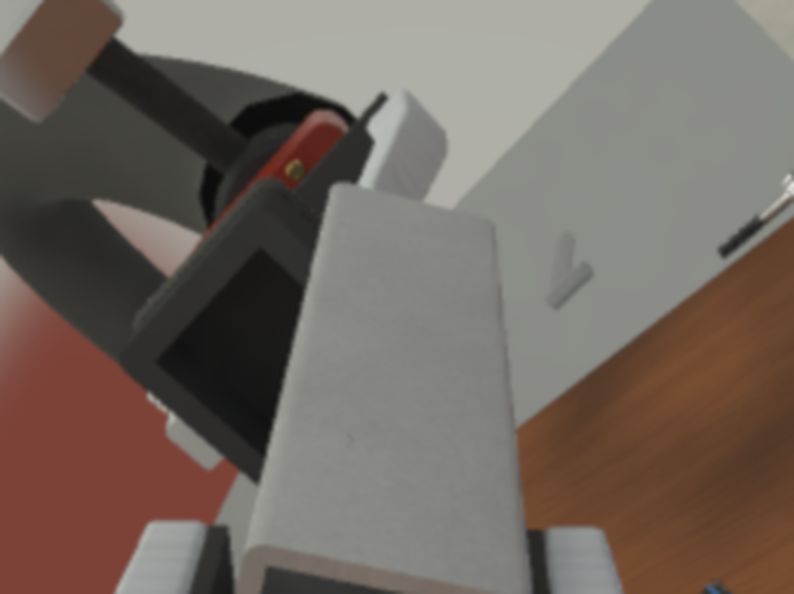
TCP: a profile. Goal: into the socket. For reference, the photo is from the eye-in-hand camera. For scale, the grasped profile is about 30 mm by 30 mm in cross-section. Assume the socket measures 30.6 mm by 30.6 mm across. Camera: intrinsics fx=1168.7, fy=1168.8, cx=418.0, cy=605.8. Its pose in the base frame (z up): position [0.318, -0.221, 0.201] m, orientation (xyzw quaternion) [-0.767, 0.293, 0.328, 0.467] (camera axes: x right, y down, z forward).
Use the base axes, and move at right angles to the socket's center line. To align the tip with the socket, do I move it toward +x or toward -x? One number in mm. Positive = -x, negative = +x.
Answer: +28

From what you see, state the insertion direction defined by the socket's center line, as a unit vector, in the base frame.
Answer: [0.16, 0.99, -0.02]

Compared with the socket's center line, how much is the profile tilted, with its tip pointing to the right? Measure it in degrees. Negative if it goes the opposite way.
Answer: +1

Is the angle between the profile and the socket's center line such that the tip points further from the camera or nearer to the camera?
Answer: nearer

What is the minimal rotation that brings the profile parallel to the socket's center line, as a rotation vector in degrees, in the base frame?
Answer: [-3, 1, 7]

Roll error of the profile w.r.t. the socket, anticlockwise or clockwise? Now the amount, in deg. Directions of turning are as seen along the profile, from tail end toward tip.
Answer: 32 deg anticlockwise

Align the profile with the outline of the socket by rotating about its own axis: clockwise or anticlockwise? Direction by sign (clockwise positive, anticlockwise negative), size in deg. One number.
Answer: +32

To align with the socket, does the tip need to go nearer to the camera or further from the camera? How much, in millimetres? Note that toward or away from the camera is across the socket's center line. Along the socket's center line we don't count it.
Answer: 20 mm further

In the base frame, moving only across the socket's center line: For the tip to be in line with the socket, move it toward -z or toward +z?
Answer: +z

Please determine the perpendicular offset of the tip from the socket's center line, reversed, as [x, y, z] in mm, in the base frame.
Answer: [-27.6, 4.6, 9.4]

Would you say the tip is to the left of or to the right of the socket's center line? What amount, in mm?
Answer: 22 mm right
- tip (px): x=396, y=280
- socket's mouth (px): x=267, y=361
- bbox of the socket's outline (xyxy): [153, 245, 380, 466]
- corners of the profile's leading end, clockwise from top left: x=332, y=179, x=498, y=221, x=455, y=371, x=302, y=335
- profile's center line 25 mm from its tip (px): x=392, y=337
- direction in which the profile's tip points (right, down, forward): [0.02, -0.60, 0.80]
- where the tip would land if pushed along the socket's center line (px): x=396, y=277
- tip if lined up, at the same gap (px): x=266, y=365
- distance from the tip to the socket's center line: 30 mm
